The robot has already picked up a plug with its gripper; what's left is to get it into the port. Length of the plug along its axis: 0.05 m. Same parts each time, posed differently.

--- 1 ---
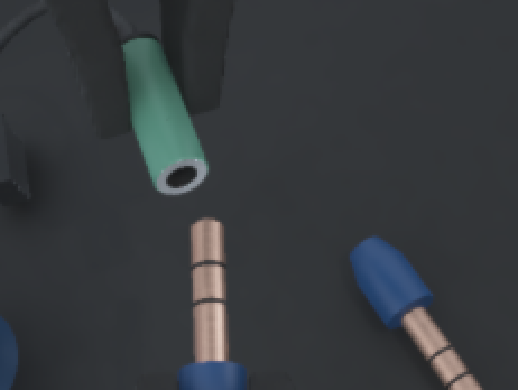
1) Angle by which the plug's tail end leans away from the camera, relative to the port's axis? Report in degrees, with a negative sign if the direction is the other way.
4.6
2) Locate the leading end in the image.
(207, 223)

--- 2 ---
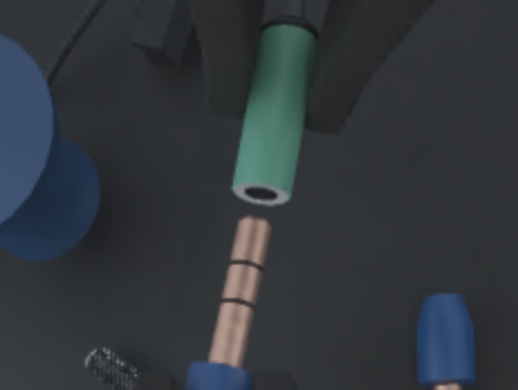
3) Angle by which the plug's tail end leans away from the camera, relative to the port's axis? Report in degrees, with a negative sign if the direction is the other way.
-2.0
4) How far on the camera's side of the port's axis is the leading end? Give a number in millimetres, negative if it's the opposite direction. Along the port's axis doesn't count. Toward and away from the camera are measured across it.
-0.1
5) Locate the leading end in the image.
(255, 221)

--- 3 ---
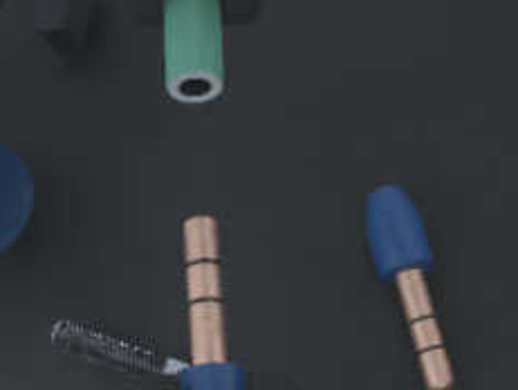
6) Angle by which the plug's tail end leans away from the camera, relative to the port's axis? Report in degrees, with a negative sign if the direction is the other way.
3.0
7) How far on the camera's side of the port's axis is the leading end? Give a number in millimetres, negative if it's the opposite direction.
-1.5
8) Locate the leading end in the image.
(199, 219)

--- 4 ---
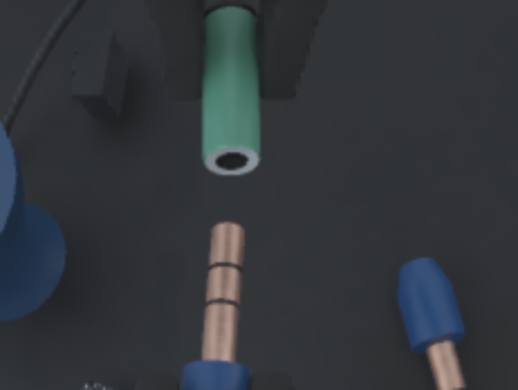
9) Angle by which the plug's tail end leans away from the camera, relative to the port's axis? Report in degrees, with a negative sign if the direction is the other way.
-0.4
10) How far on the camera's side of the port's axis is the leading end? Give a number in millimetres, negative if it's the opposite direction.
-1.4
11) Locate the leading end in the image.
(228, 227)

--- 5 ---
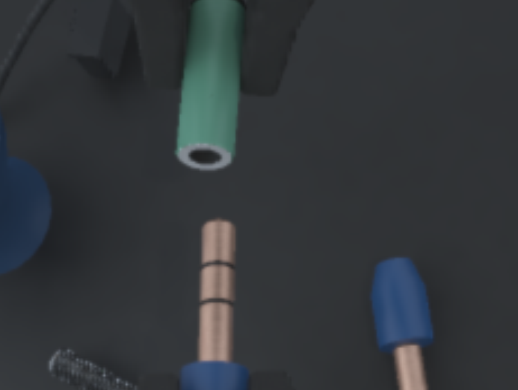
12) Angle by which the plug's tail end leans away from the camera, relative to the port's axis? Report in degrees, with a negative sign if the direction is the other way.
-3.0
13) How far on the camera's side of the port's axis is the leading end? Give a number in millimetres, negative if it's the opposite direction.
-0.9
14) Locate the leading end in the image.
(219, 224)

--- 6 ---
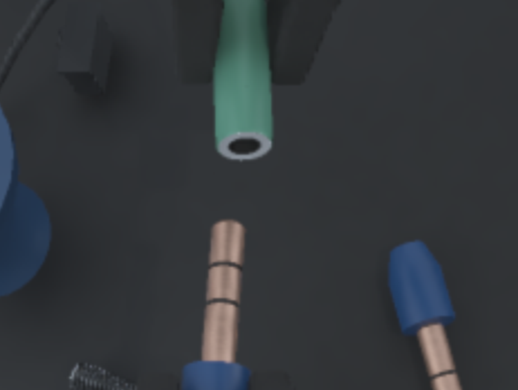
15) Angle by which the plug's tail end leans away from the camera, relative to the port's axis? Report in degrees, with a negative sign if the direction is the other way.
-1.1
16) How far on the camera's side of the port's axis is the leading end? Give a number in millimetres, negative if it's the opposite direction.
0.5
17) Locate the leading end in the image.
(229, 225)

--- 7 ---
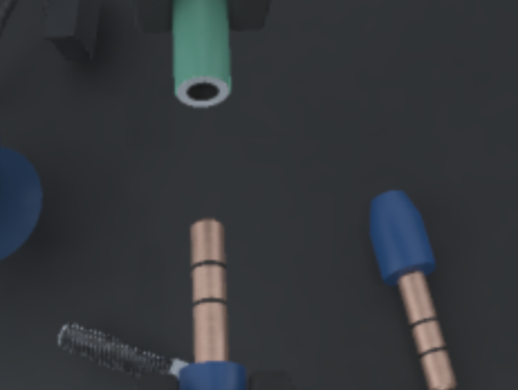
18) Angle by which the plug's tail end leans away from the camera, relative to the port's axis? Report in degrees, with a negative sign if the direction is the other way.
0.0
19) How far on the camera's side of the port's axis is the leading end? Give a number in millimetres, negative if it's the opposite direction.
0.0
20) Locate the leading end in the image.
(207, 223)

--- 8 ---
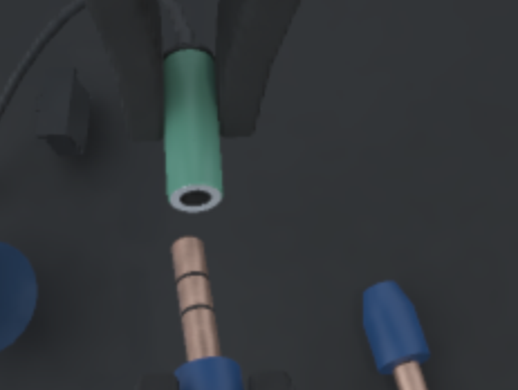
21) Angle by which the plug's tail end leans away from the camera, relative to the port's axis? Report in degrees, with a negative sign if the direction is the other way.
-8.1
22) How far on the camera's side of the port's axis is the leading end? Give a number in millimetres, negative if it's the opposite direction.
0.0
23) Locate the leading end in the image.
(186, 243)
